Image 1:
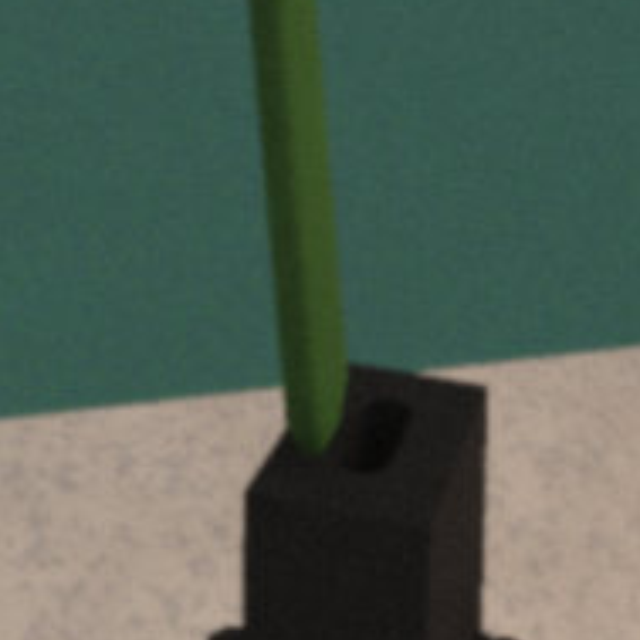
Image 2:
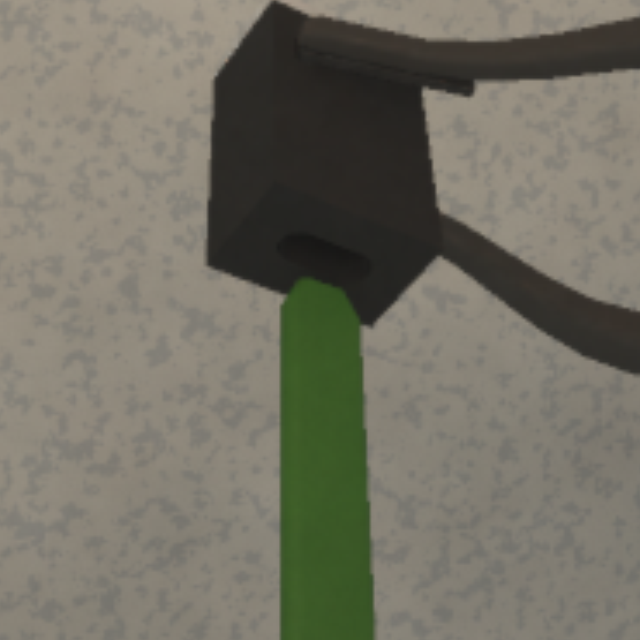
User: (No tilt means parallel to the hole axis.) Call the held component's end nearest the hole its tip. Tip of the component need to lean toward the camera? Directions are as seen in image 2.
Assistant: No
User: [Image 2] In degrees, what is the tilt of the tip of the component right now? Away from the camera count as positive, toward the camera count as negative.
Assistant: -6°
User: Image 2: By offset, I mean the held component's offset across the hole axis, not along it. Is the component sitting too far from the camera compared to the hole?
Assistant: Yes
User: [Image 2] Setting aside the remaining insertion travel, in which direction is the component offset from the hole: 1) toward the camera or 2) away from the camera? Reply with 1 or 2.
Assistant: 2
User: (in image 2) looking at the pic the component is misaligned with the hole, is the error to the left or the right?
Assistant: to the left
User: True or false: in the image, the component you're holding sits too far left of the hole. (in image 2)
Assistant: True
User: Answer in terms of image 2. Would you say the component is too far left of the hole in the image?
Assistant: Yes
